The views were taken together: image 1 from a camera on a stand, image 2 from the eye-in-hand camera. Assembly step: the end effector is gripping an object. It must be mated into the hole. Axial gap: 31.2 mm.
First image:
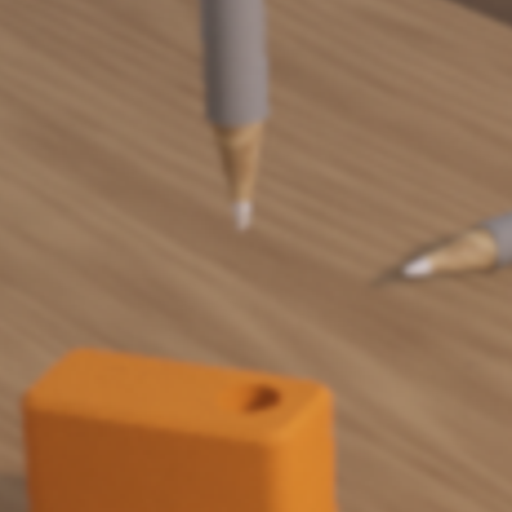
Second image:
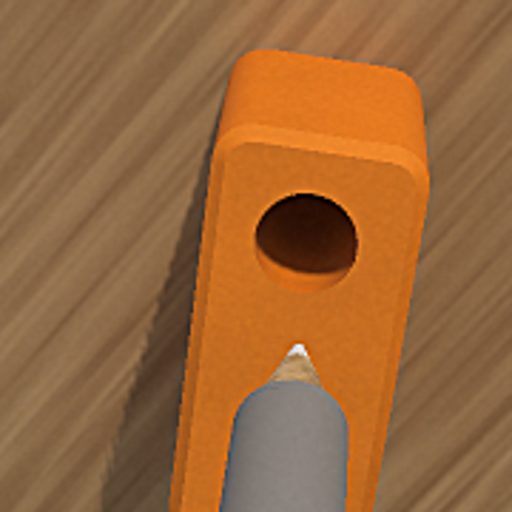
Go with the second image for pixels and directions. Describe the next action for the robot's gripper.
It's lined up and straight, so slide it straight in.
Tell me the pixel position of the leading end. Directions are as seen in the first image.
(242, 228)
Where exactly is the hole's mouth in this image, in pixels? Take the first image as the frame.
(248, 398)
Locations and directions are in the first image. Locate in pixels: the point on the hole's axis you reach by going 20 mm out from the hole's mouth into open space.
(243, 290)
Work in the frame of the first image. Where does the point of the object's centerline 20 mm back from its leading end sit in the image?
(236, 113)
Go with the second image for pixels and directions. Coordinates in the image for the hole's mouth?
(306, 243)
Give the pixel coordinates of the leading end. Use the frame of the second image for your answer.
(298, 348)
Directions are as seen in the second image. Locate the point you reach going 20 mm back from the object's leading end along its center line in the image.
(290, 434)
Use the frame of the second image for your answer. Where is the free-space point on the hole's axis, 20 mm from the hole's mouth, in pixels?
(301, 309)
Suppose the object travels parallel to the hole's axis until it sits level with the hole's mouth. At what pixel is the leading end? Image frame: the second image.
(306, 241)
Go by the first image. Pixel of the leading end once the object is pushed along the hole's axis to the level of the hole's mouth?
(250, 398)
